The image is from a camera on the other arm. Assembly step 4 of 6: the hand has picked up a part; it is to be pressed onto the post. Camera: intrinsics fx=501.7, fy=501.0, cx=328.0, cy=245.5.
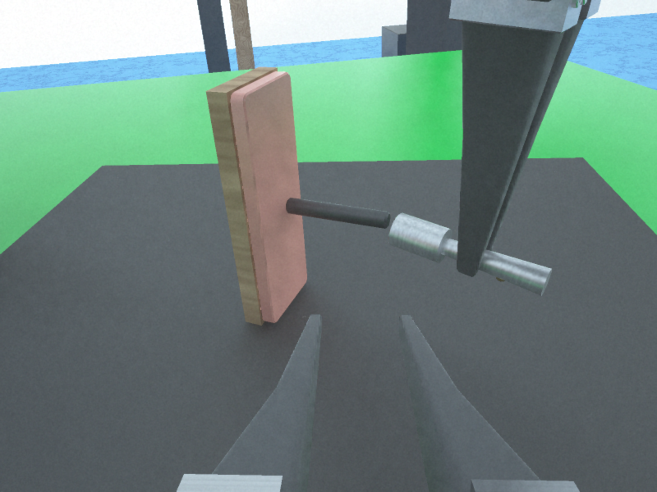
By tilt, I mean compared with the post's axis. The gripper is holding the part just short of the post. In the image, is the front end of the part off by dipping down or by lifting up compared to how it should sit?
up
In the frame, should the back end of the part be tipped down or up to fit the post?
up
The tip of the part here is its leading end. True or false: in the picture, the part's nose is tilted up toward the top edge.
True
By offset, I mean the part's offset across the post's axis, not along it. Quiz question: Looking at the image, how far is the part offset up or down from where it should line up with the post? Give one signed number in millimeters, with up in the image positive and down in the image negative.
-3.2 mm
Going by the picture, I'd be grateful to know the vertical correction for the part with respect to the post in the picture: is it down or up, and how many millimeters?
Up, 3.2 mm
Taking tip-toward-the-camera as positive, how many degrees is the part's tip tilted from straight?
-9 degrees
